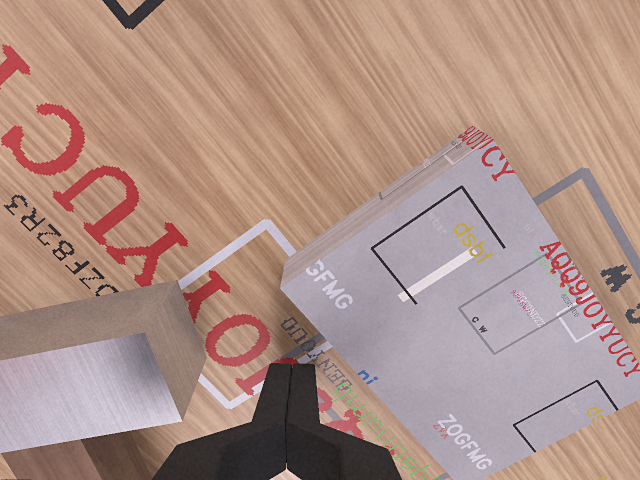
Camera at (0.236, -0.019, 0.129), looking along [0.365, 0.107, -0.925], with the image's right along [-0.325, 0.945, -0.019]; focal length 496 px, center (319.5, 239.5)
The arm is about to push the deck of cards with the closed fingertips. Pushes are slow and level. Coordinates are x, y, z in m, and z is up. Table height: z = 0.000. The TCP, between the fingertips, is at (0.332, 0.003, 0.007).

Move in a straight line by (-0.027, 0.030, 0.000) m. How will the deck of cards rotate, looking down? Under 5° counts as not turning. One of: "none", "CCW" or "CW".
none
